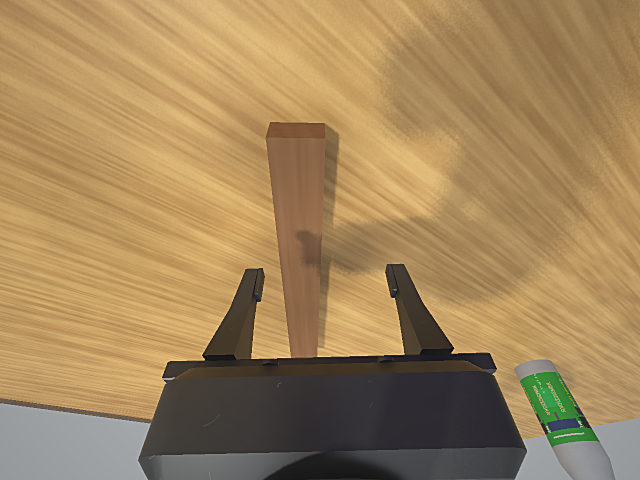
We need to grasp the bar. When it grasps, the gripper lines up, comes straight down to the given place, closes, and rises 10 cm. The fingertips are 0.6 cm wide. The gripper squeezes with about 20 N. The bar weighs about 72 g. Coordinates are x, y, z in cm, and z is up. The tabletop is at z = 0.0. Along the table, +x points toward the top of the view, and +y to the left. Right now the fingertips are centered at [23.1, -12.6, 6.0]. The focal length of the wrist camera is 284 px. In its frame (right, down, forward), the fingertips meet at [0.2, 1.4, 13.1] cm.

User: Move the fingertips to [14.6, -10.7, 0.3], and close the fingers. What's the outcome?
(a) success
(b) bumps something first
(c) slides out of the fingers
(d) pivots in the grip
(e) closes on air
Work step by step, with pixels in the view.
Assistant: Open fingertips: [264, 283] and [332, 280]
Their height above the table: 0.3 cm
Way in: clear.
The fingers overlap it by 1.5 cm from their tips.
Width at the pads: 2.7 cm
Once gripped, the pads press on it head-on.
Weight: about 72 g
Center of mass: [302, 284], 0.5 cm horizontally from the middle of where it's gripped
The pads can hold that.
Answer: a
